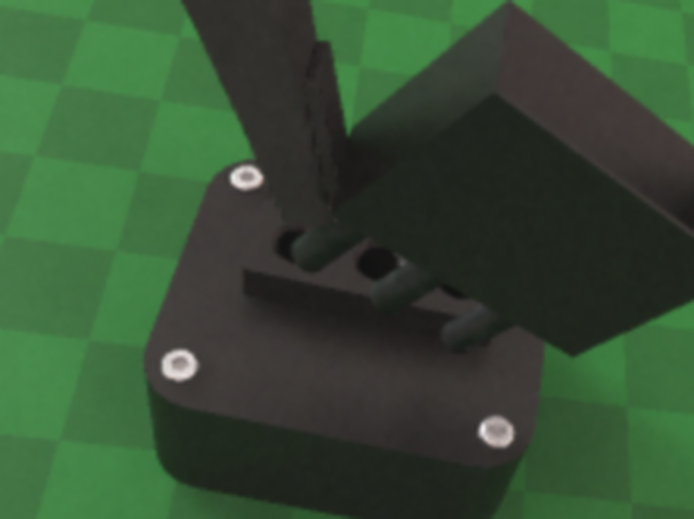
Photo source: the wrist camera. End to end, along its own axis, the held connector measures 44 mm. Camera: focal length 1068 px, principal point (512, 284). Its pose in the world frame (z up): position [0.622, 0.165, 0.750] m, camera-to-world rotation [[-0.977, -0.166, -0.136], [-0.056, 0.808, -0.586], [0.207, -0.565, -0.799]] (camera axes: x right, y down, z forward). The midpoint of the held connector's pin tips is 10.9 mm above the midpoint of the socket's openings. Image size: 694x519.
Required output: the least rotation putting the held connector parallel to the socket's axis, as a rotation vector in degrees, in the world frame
[2, 30, 0]

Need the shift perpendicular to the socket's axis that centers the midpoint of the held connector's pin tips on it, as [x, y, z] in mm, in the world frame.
[1.3, -13.9, 0.0]

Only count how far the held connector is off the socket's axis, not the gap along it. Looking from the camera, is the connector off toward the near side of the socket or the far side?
Near side

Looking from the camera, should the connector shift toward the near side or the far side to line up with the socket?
Far side

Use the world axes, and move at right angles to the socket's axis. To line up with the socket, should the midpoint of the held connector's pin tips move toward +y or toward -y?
-y

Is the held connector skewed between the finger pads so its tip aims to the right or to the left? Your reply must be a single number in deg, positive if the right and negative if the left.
-43

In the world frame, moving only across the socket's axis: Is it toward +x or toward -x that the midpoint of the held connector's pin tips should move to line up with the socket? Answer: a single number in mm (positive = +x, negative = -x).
1.3

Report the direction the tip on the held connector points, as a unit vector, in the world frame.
[0.50, -0.03, -0.86]

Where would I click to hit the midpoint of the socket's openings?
(379, 260)

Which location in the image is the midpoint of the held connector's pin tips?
(384, 298)

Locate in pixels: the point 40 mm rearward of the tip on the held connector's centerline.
(609, 159)

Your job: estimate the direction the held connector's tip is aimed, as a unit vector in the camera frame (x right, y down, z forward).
[-0.67, 0.38, 0.64]

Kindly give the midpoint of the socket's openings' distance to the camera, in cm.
15.7 cm

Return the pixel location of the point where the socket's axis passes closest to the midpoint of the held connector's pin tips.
(388, 214)

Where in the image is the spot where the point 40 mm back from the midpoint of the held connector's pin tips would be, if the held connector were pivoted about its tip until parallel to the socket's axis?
(429, 76)

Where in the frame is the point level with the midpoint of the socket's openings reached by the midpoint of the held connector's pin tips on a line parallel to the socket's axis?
(376, 342)
